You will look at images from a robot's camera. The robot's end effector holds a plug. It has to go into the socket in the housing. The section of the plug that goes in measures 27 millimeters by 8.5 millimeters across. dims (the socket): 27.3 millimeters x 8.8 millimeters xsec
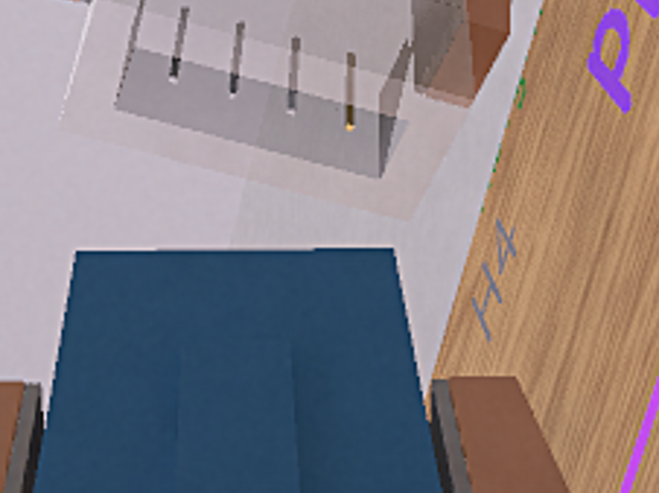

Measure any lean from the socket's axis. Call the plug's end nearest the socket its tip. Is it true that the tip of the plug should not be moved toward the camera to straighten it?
No

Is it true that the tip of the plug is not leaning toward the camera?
Yes

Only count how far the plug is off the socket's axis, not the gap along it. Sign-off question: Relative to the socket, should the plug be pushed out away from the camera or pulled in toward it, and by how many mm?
In toward the camera, 2 mm

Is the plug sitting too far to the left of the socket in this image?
Yes

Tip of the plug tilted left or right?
Left

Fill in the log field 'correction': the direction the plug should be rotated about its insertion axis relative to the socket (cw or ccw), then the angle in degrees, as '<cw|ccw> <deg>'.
cw 17.0

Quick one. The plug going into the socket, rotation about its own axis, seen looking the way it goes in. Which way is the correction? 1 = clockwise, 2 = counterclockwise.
1

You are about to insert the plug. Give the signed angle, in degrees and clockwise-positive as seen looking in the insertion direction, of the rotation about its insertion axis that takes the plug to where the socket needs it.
+17.0°
